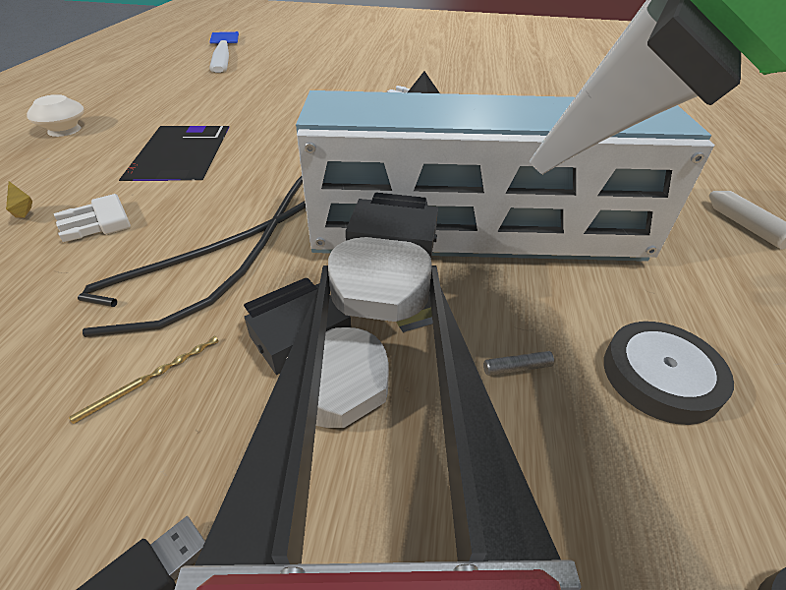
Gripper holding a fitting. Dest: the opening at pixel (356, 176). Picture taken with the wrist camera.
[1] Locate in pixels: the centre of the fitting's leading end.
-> [400, 206]
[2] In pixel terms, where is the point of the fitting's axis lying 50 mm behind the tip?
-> [381, 272]
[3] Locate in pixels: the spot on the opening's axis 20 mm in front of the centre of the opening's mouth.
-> [352, 199]
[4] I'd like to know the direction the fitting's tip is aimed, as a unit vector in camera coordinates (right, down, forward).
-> [0.16, -0.67, 0.73]
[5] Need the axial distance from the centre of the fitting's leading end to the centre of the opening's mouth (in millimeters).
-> 3.5 mm
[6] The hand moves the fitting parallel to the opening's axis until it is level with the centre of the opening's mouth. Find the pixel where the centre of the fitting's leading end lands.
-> [400, 202]
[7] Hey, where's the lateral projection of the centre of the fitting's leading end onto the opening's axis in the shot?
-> [355, 180]
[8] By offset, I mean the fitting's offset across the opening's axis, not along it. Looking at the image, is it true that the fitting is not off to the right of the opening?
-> No
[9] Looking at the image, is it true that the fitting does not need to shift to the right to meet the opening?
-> Yes
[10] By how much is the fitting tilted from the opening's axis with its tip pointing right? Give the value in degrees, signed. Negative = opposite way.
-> +8.5
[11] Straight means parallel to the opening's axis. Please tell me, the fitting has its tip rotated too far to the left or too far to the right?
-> Too far to the right.
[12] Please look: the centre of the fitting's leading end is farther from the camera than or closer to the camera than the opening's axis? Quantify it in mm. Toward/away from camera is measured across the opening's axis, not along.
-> Farther, 11.7 mm
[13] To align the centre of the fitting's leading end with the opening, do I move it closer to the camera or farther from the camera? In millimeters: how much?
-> Closer, 11.7 mm
